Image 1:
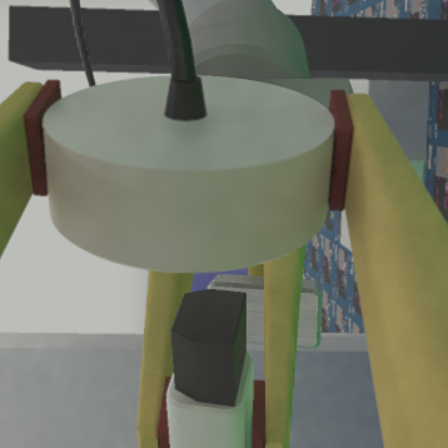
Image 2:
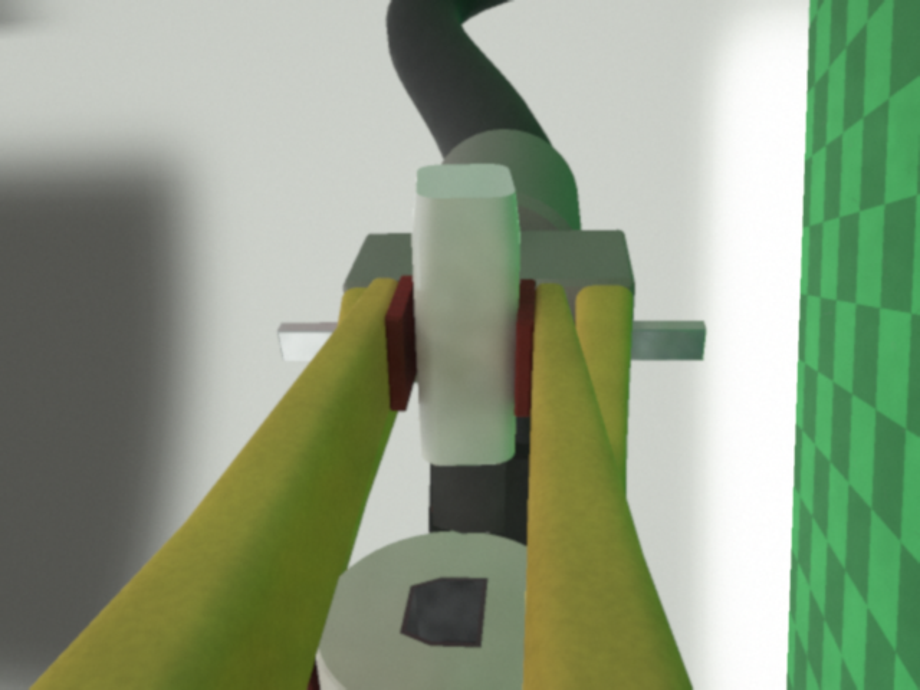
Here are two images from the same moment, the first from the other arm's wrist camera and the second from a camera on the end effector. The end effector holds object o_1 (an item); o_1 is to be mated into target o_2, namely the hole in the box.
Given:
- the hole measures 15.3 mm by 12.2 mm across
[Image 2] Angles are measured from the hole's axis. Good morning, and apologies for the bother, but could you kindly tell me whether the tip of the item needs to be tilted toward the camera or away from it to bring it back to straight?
Toward
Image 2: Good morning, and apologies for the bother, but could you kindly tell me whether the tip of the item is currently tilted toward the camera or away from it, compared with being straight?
Away
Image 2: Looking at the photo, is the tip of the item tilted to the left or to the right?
To the left.
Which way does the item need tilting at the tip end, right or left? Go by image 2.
Right
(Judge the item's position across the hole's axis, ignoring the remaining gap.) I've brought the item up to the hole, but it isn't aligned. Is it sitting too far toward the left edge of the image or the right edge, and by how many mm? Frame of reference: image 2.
The right edge, 4.9 mm
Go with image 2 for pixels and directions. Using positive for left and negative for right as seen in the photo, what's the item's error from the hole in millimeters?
-4.9 mm
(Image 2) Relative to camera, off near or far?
Far
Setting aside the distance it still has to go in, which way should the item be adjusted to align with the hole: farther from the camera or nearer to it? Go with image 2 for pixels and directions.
Nearer
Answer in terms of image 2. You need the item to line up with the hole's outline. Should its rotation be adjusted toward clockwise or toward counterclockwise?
It should be adjusted toward clockwise.
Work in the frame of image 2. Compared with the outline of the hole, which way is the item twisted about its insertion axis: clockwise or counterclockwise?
It's twisted counterclockwise.
